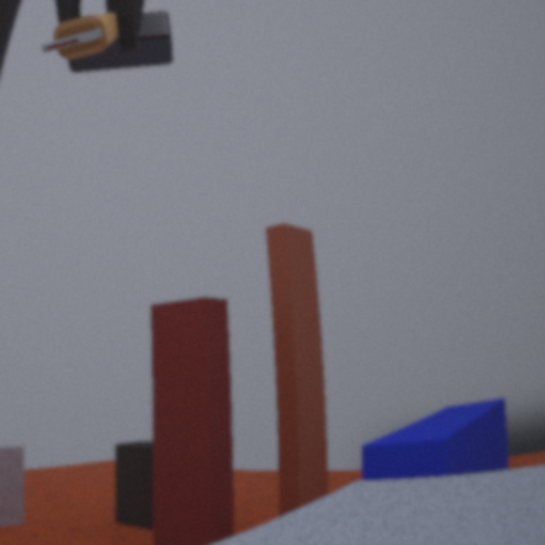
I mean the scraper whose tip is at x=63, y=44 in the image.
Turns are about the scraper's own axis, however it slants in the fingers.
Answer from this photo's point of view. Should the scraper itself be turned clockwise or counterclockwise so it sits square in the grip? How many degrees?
Clockwise, 10°
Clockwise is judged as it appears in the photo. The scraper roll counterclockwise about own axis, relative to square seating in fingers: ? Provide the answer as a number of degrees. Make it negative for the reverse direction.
10
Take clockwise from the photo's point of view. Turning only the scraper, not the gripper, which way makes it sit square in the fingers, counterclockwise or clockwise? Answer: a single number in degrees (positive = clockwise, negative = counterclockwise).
10
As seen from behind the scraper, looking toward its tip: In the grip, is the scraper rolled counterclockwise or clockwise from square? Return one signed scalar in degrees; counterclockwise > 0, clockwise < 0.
-10
